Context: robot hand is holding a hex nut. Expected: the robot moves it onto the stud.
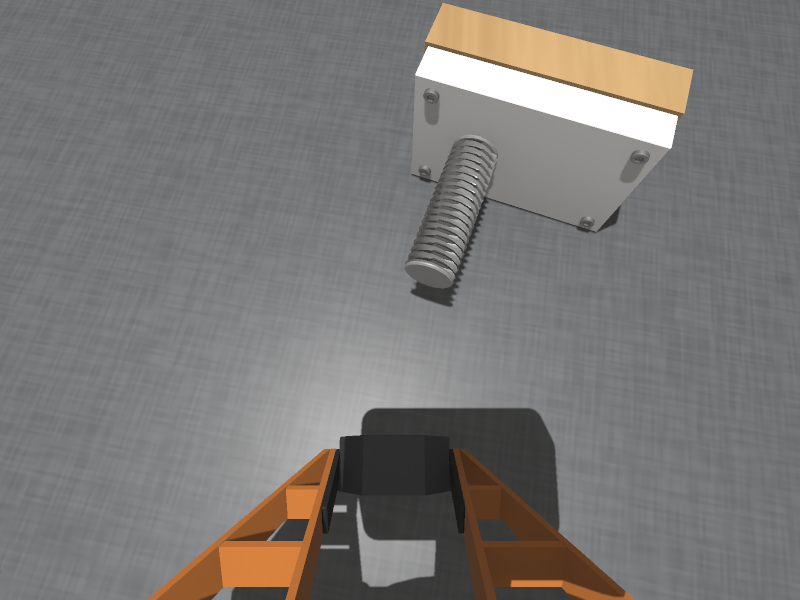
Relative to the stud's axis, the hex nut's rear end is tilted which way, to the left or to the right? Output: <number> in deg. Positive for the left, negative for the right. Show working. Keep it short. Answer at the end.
Leading end at (394, 436)
10 mm back along its center line: (394, 476)
If it were straight, that would be at (381, 473)
The difference has a component of 13.2 px to the right
At about 3.81 px/mm, that's 13.2 / 3.81 = 3.5 mm
Its rear end leans asin(3.5 / 10) = 20° that way, so its leading end points to the left
Final answer: -20

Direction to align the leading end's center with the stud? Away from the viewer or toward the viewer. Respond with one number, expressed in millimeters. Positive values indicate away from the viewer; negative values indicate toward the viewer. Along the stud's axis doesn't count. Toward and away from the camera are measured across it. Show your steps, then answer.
Leading end at (394, 436), stud at (428, 276)
Gap along the axis ≈ 46.1 mm
Pushed straight on, it lands at (448, 286)
Its miss has a component of 2.6 px away from the viewer
Scale that way ≈ 1.23 px/mm
Offset = 2.6 / 1.23 = 2.1 mm
Final answer: -2.1

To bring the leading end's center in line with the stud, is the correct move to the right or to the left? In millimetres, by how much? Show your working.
Leading end at (394, 436), stud at (428, 276)
Gap along the axis ≈ 46.1 mm
Pushed straight on, it lands at (448, 286)
Its miss has a component of 22.1 px to the right
Scale that way ≈ 3.34 px/mm
Offset = 22.1 / 3.34 = 6.6 mm
Final answer: 6.6 mm left
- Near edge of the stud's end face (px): (430, 267)
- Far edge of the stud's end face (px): (425, 284)
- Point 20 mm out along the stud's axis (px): (405, 338)
